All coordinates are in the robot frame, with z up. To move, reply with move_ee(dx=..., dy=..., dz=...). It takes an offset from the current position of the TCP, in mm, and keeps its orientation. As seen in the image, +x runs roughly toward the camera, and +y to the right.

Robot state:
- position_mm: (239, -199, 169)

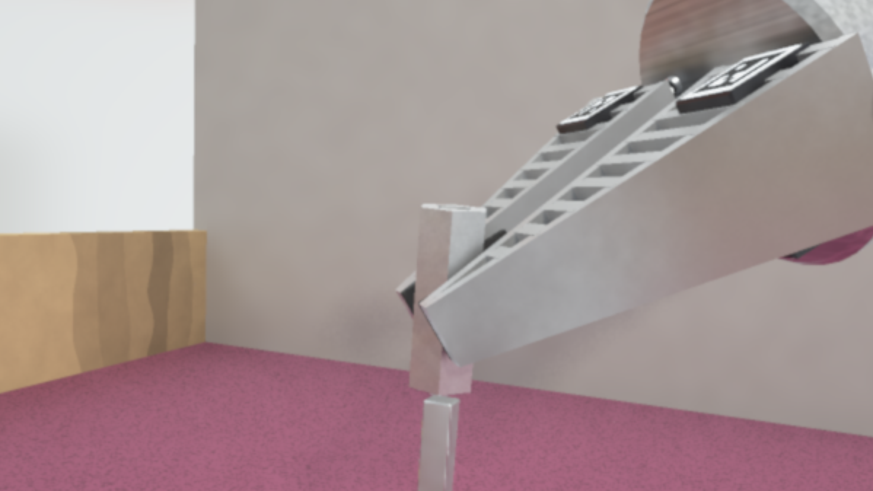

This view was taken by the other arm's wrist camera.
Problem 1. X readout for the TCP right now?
239

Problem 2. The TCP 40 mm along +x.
move_ee(dx=40, dy=0, dz=0)
